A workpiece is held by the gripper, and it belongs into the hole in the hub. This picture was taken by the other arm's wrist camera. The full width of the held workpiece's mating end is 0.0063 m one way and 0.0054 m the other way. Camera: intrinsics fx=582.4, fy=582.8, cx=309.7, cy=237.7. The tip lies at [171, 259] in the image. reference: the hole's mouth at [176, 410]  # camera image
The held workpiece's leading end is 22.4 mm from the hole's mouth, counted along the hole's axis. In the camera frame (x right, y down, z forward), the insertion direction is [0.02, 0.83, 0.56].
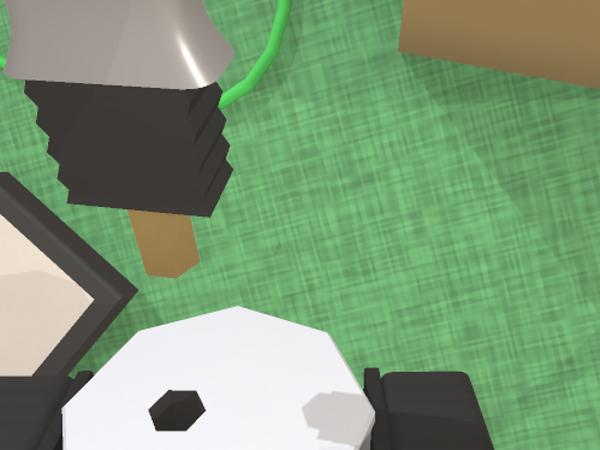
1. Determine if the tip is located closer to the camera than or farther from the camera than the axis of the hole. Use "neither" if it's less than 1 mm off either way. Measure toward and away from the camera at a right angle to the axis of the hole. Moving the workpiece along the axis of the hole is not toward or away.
neither
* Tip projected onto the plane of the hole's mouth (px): [198, 403]
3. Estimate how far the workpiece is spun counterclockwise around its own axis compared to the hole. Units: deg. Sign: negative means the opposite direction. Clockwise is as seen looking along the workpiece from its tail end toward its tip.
-9
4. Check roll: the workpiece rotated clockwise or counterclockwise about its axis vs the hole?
Clockwise
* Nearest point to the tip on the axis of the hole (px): [144, 265]
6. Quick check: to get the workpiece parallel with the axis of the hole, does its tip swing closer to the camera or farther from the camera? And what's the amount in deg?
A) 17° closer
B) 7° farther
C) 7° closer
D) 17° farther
C
